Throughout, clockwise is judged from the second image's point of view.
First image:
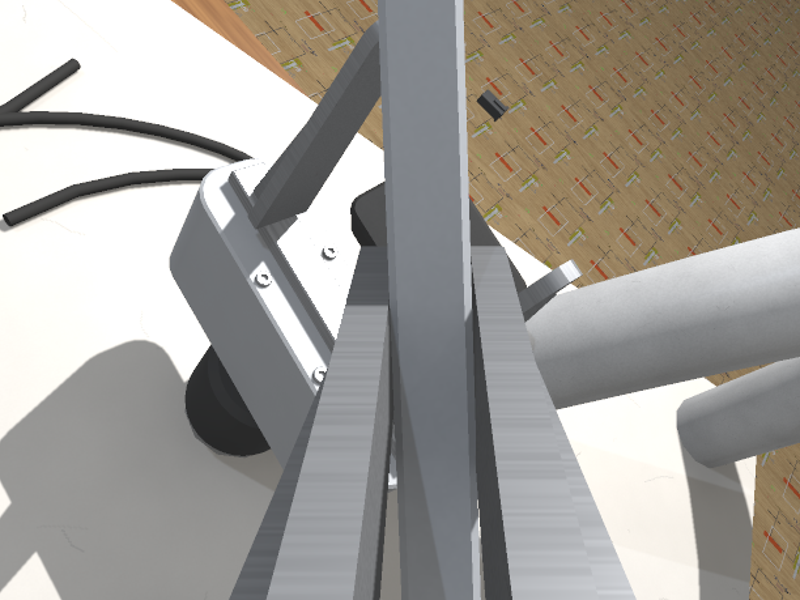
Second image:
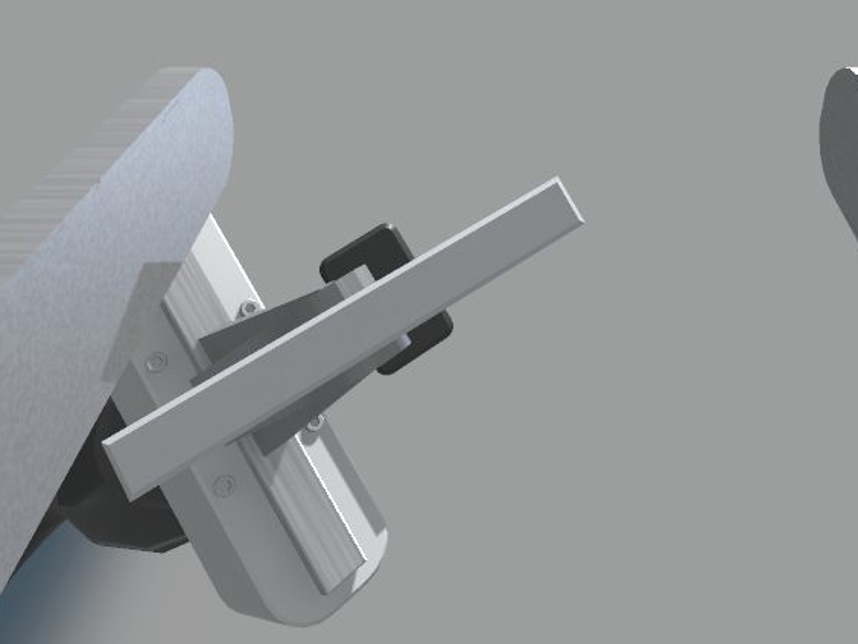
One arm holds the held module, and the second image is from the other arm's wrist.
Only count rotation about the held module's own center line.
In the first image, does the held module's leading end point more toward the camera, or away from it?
away
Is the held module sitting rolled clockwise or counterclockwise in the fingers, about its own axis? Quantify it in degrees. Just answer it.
2° clockwise
